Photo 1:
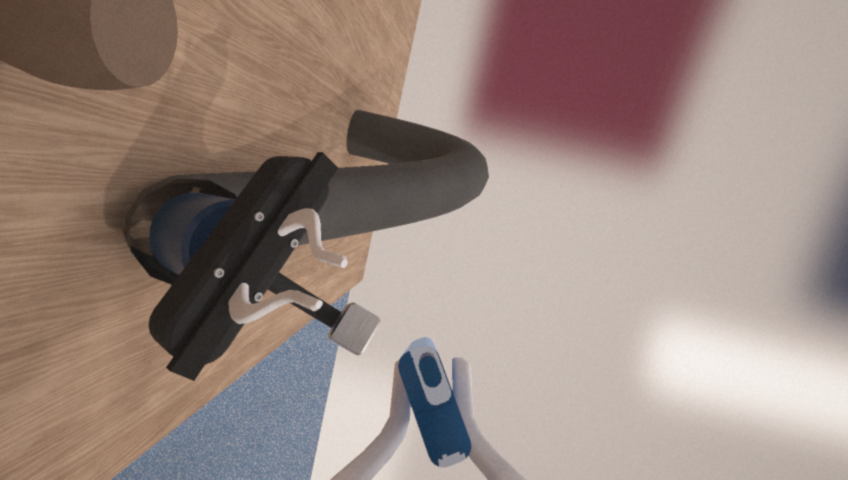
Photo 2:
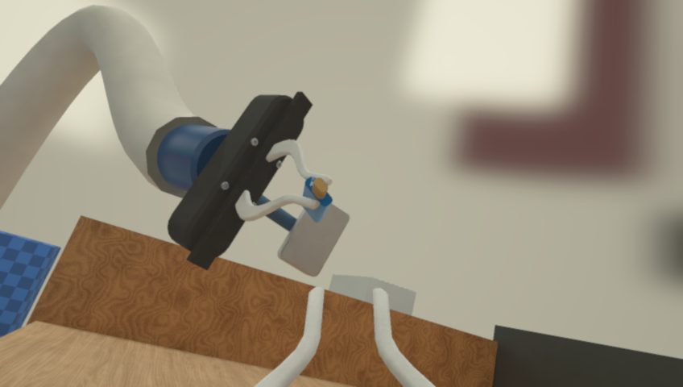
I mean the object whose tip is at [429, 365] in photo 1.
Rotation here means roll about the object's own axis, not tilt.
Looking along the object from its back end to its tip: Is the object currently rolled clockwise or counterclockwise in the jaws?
counterclockwise
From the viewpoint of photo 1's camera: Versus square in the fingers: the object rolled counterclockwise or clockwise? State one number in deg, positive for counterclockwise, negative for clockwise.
22
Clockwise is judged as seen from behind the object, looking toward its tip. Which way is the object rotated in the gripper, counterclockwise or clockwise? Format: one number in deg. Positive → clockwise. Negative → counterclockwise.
-22
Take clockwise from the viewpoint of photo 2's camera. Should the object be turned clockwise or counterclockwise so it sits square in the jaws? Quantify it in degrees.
counterclockwise, 22 degrees
